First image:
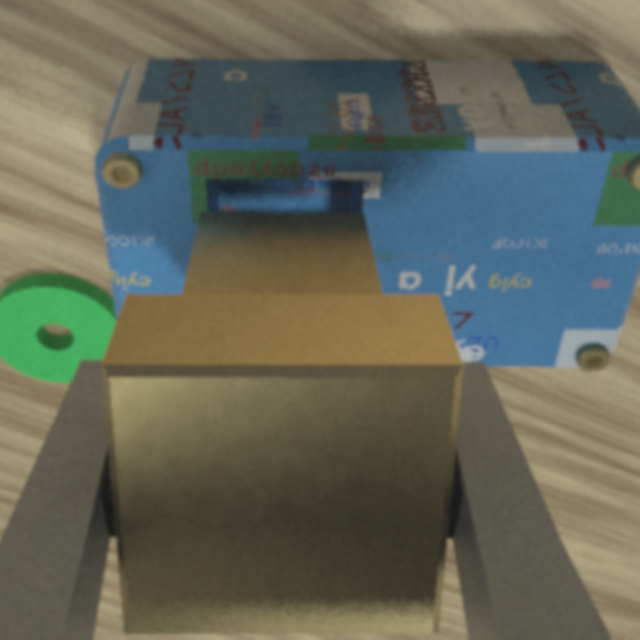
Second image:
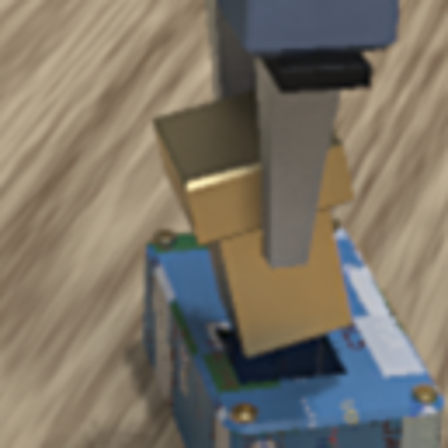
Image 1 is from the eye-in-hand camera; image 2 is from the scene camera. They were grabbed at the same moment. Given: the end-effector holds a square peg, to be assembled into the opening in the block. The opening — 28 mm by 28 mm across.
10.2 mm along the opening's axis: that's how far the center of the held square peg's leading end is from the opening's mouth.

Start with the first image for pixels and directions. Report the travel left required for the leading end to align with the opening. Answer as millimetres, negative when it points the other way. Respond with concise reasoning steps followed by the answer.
Leading end at [282, 281], opening at [284, 240]
Gap along the axis ≈ 10.2 mm
Pushed straight in, it lands at [282, 244]
Its miss has a component of 2.2 px left
Scale that way ≈ 5.39 px/mm
Offset = 2.2 / 5.39 = 0.4 mm
Final answer: -0.4
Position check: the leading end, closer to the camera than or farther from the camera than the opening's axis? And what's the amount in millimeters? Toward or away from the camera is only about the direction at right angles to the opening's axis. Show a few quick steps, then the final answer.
The first image: leading end at [282, 281], opening at [284, 240]
The second image: leading end at [286, 317], opening at [280, 351]
Let g be the gap along the axis, d the offset away from the first image's camera, and s the offset to the right in the first image
s ≈ -0.4 mm
In the first image it looks 7.2 mm out along the axis: 0.63 g + 0.78 d = 7.2
In the second image it looks 1.1 mm across the axis (right is positive): 0.96 d - 0.28 s = 1.1
Solving: g = 10.2 mm, d = 1.0 mm
Final answer: farther, 1.0 mm
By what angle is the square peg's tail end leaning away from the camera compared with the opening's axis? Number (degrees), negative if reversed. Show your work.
Leading end at [282, 281]
50 mm back along its center line: [282, 481]
If it were straight, that would be at [280, 548]
The difference has a component of 56.6 px closer to the camera
At about 4.84 px/mm, that's 56.6 / 4.84 = 11.7 mm
Its tail end leans asin(11.7 / 50) = 14° that way, so its leading end points farther from the camera
Final answer: -14
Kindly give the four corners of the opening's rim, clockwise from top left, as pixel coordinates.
[205, 178], [364, 179], [356, 296], [212, 296]
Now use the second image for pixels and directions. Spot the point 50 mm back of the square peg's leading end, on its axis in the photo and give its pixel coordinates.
[249, 147]
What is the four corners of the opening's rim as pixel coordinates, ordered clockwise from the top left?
[213, 329], [319, 319], [348, 374], [239, 385]
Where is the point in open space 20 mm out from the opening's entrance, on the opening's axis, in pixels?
[284, 282]
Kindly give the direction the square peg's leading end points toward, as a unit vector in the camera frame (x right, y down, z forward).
[0.11, 0.86, 0.50]
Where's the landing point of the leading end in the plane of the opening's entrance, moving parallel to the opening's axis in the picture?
[284, 351]
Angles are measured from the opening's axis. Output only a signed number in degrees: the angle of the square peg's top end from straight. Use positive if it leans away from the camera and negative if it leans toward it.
-4
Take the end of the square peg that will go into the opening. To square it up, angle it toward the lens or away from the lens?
Toward the lens
